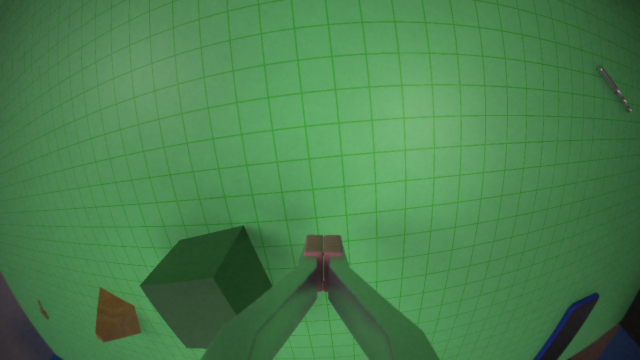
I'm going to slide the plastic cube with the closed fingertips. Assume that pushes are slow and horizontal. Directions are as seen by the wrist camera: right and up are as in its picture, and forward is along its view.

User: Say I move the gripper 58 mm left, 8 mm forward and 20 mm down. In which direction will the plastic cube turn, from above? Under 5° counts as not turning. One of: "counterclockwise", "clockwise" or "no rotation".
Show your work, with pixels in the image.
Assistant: The push goes from (323, 254) to (208, 282).
In the image, it goes mostly left.
The center of mass is at (212, 289). Projected to the push's height, it's at (207, 299).
The push's line passes above the center of mass.
Pushing left, above the center of mass, turns it counterclockwise.
Answer: counterclockwise

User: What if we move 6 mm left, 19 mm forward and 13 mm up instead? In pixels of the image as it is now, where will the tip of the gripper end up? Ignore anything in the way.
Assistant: (311, 218)

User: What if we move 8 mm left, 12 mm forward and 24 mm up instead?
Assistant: (306, 198)

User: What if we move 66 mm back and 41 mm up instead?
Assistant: (328, 128)

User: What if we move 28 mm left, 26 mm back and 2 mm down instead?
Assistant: (244, 277)

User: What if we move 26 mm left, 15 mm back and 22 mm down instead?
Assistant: (260, 313)

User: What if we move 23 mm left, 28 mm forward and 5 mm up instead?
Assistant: (279, 229)

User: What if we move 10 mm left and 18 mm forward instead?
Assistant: (303, 243)

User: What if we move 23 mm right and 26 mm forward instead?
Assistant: (365, 239)
